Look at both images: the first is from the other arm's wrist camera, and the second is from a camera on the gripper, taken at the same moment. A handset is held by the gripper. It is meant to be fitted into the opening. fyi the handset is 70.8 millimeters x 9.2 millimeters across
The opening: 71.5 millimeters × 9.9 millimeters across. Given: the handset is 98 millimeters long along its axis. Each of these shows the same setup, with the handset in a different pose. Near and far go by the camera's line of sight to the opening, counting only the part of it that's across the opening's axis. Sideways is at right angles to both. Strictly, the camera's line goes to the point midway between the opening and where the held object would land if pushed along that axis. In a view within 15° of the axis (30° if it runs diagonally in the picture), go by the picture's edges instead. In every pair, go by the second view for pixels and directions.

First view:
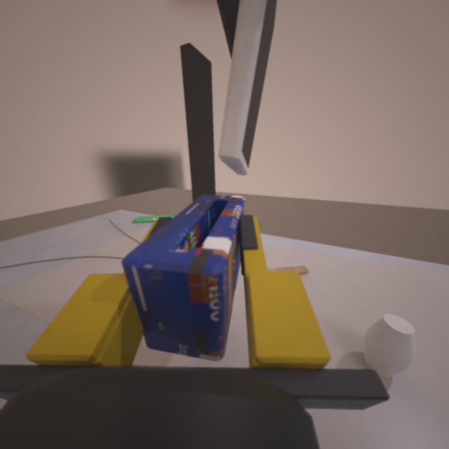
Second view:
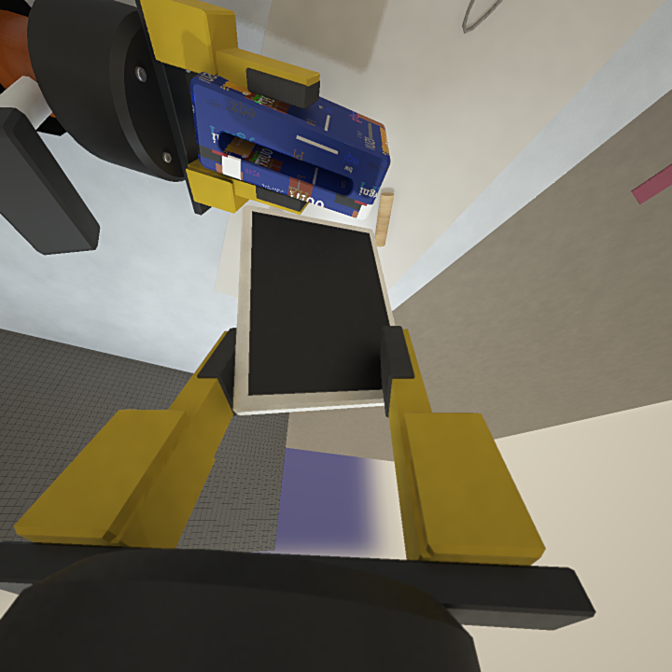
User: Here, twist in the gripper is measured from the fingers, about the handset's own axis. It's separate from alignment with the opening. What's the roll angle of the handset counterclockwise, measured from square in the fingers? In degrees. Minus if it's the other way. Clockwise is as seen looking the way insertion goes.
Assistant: -23

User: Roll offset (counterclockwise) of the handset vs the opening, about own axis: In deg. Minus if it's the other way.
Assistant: -1

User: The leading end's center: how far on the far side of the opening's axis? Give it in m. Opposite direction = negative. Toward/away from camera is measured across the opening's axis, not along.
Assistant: 0.012

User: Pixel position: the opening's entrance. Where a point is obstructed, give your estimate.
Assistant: (288, 166)

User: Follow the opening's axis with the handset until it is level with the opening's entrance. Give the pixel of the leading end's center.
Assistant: (316, 200)

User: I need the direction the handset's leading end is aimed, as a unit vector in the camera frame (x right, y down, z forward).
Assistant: [-0.12, -0.91, 0.40]

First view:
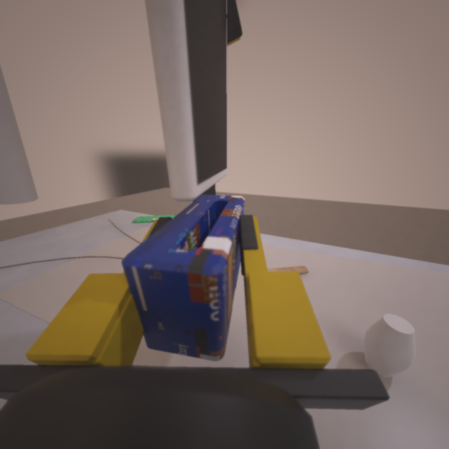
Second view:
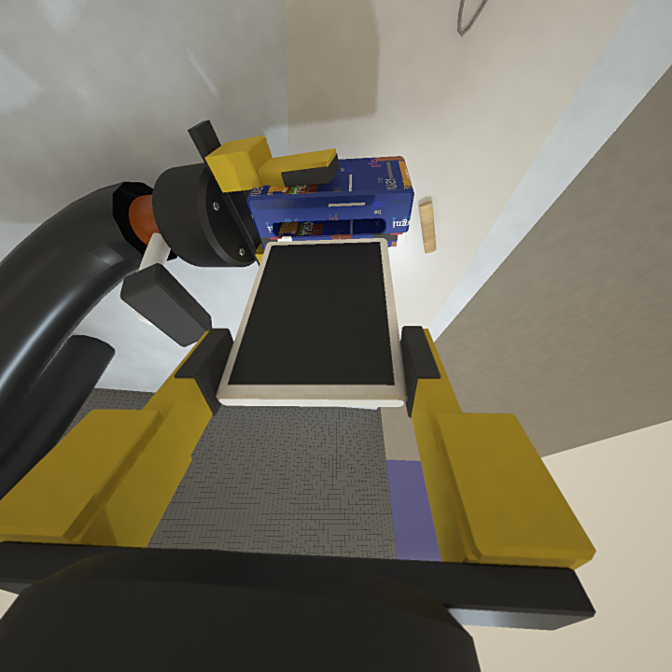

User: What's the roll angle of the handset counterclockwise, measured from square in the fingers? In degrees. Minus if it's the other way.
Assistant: 0

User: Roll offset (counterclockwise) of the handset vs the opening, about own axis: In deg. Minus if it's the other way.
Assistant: 0

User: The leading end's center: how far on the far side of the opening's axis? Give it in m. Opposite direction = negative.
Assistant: 0.000

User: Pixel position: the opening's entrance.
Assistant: (328, 228)

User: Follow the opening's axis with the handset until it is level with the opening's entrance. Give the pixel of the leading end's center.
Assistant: (328, 228)

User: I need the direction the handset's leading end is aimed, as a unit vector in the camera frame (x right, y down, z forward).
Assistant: [0.03, -0.81, 0.59]

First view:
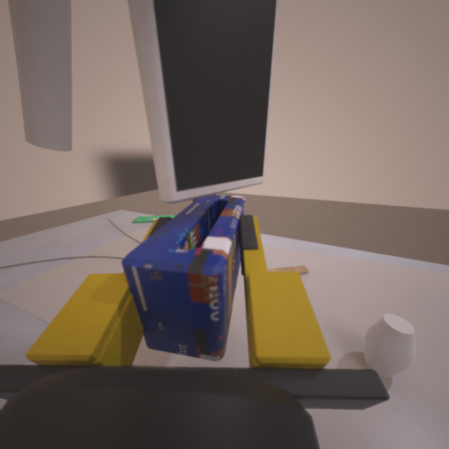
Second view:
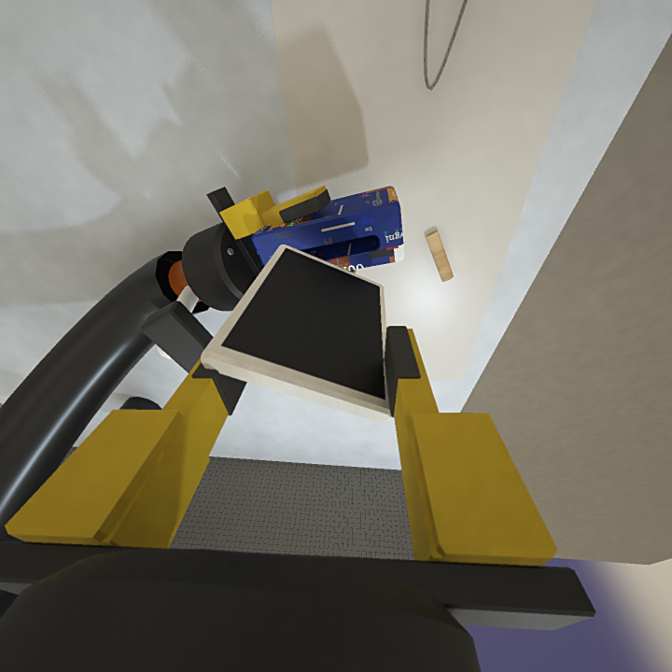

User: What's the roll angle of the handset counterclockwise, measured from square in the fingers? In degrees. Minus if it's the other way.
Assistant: -24

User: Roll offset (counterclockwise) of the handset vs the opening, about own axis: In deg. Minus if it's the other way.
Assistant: -35

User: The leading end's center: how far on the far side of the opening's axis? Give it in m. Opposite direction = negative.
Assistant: 0.004

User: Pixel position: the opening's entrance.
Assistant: (325, 253)

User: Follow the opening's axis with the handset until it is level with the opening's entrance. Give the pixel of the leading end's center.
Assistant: (334, 261)

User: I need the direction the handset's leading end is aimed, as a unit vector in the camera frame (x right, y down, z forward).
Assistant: [0.09, -0.64, 0.76]
